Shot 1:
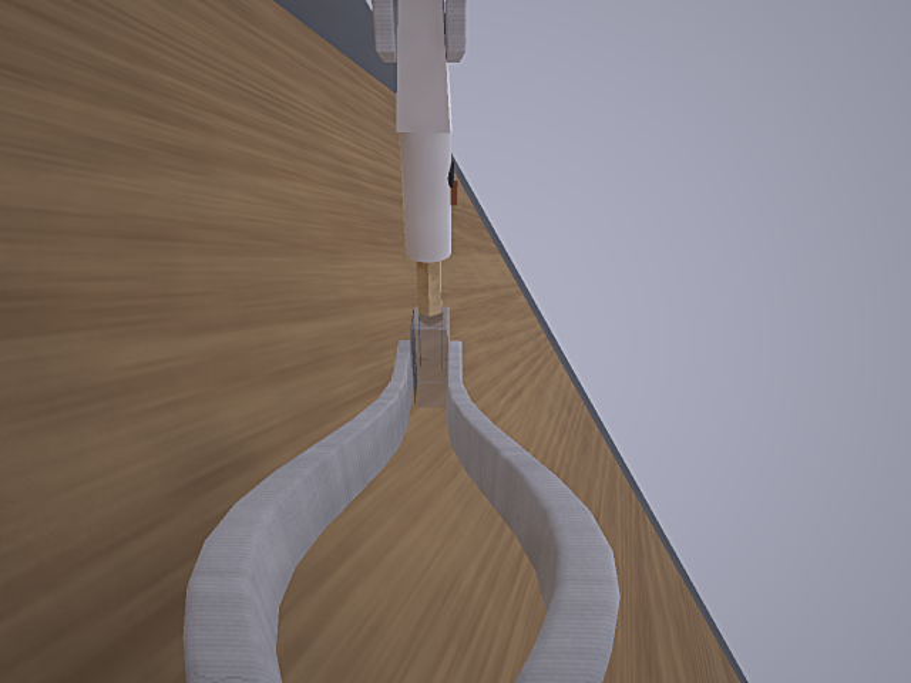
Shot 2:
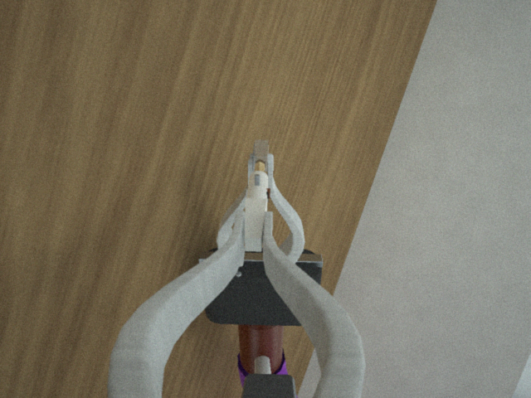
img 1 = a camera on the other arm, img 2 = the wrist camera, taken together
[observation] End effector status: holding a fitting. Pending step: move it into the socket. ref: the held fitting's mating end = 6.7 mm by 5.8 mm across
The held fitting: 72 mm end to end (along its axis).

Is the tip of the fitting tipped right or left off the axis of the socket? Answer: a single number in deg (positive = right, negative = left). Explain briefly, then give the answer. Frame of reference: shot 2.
Tip at (259, 166)
50 mm back along its center line: (255, 213)
If it were straight, that would be at (255, 213)
The difference has a component of 0.1 px right
At about 2.07 px/mm, that's 0.1 / 2.07 = 0.0 mm
Its rear end leans asin(0.0 / 50) = 0° that way
Final answer: 0

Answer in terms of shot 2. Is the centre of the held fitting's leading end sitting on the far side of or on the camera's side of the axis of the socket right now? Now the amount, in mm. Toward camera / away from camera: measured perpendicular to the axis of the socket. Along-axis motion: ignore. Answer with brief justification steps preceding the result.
Shot 2: tip at (259, 166), socket at (260, 164)
Shot 1: tip at (430, 309), socket at (430, 316)
Let g be the gap along the axis, d the offset away from shot 2's camera, and s the offset to the right in shot 2
s ≈ 0.0 mm
In shot 2 it looks 1.0 mm out along the axis: 0.46 g + 0.89 d = 1.0
In shot 1 it looks 1.8 mm out along the axis: 0.83 g - 0.55 d - 0.09 s = 1.8
Solving: g = 2.2 mm, d = 0.0 mm
Final answer: 0.0 mm
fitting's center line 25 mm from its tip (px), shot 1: (427, 217)
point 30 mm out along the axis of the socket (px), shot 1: (427, 205)
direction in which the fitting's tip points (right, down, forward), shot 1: [-0.01, 0.80, 0.60]
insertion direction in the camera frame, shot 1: [-0.01, 0.80, 0.60]
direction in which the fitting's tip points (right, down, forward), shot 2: [0.02, -0.55, 0.83]
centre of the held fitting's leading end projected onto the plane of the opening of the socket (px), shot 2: (260, 164)
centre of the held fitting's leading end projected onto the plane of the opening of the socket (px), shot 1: (430, 316)
